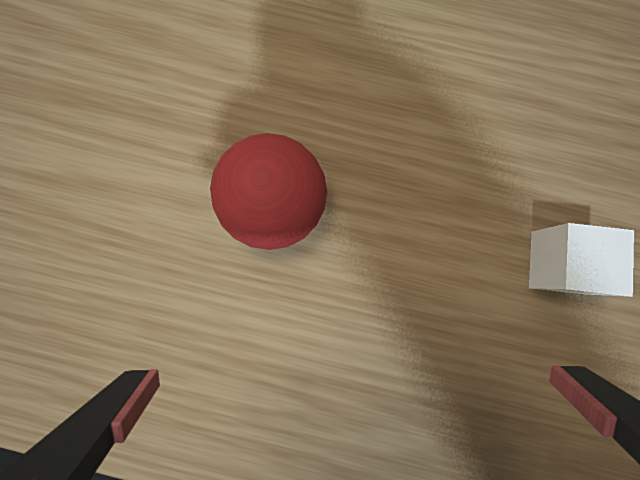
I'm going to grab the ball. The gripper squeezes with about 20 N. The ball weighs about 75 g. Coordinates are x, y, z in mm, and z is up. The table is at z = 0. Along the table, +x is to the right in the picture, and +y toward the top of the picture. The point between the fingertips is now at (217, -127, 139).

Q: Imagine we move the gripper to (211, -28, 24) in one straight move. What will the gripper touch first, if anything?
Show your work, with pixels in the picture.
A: Path of the gripper's tip: (355, 374) to (322, 147)
Height above the table: 139 mm to 24 mm
After 109 mm, a finger hits the ball at (225, 185).
Answer: The ball
